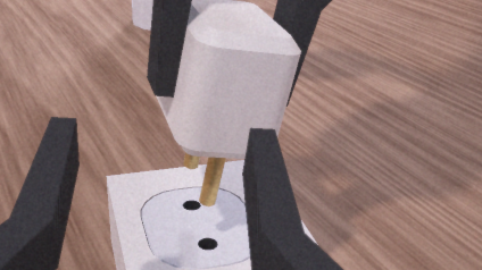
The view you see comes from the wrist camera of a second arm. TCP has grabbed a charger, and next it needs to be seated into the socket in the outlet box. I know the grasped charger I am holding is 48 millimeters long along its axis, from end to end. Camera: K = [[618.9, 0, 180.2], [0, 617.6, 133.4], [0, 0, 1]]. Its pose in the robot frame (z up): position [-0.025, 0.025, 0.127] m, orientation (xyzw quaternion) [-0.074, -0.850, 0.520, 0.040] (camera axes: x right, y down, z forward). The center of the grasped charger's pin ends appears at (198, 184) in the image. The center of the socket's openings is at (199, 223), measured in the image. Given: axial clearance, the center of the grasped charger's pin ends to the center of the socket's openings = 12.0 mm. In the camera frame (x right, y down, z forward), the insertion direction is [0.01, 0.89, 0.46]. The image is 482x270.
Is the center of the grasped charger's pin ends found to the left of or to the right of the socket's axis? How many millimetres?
left, 0.4 mm
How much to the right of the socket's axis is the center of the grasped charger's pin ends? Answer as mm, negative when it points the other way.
-0.4
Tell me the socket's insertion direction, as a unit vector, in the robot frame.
[0.00, 0.00, -1.00]
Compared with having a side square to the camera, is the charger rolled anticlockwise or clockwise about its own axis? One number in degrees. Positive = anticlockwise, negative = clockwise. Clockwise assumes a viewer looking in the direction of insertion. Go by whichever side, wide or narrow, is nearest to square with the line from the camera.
+20
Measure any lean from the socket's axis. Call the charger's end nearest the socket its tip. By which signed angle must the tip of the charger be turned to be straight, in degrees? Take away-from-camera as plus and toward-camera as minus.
+2°
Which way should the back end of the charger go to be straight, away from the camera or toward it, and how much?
Toward the camera, 2 degrees.
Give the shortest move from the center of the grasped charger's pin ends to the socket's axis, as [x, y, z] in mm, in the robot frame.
[-0.1, 1.7, 0.0]
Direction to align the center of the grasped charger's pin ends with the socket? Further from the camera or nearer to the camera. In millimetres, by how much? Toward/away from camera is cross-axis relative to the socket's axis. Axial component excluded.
nearer, 1.7 mm
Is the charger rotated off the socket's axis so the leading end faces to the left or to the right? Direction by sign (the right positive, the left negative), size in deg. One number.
-11
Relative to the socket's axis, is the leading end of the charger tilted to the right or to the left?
left
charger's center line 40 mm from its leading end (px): (228, 45)
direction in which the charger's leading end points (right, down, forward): [-0.18, 0.89, 0.43]
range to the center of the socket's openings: 17.5 cm
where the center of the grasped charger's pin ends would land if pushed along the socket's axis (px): (198, 220)
